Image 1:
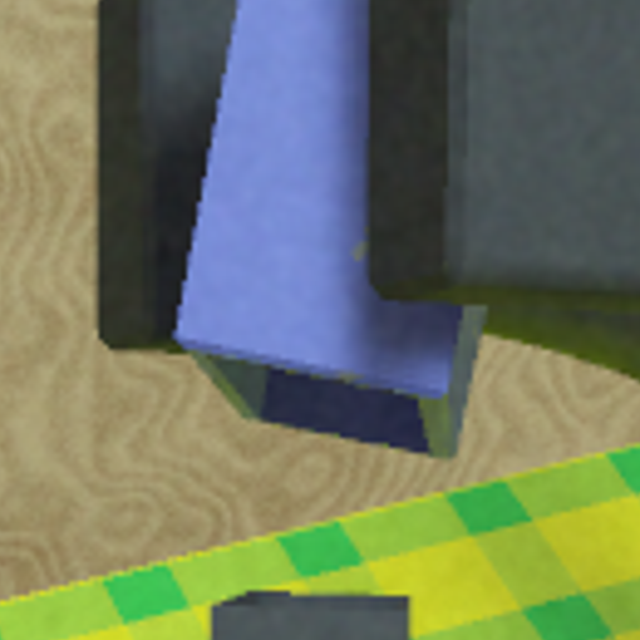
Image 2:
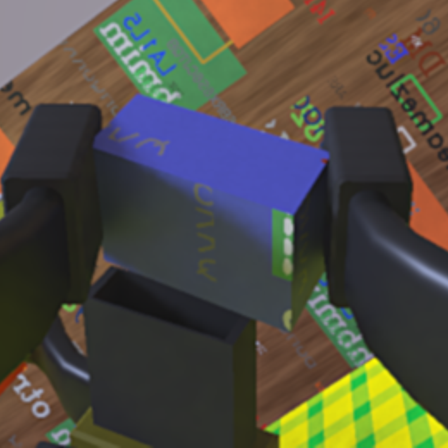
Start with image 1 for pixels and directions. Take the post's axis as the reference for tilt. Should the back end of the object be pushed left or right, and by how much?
Left, 10°
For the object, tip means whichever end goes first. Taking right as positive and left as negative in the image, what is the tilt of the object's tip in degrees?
-10°
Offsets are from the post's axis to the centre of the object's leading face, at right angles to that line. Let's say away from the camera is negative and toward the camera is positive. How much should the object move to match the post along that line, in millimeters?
+6.7 mm
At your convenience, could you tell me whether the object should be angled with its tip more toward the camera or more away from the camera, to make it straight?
Away
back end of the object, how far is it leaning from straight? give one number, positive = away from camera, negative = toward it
+3°
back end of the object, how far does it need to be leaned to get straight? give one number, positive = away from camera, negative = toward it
-3°
